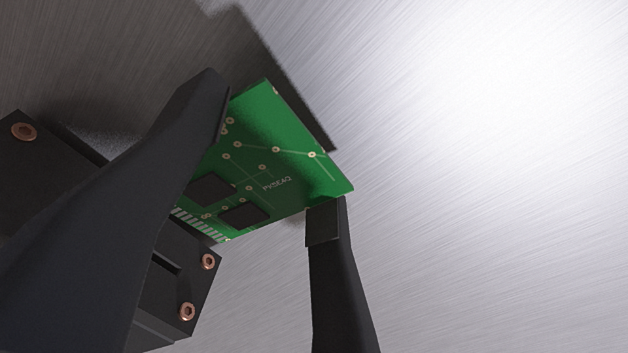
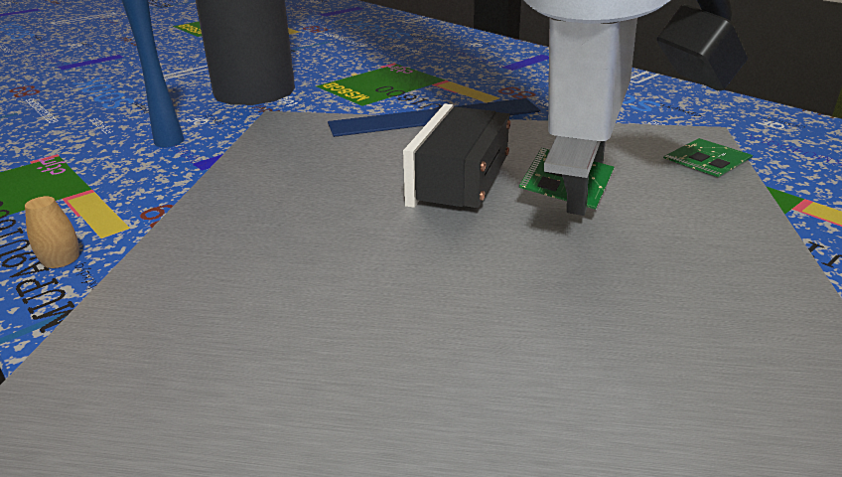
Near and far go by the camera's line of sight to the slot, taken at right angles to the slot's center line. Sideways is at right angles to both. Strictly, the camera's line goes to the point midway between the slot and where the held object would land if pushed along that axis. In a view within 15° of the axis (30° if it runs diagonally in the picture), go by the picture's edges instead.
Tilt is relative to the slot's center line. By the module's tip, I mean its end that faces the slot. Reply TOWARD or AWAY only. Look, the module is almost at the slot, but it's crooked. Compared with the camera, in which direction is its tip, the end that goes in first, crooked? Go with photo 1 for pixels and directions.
TOWARD

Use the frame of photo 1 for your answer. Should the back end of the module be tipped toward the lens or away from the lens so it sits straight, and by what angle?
Toward the lens, 8°

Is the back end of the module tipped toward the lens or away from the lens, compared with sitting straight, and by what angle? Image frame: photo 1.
Away from the lens, 8°

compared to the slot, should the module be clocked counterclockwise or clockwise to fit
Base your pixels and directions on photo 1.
clockwise

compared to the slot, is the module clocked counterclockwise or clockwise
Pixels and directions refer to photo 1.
counterclockwise

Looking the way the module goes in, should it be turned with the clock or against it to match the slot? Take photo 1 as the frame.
With it
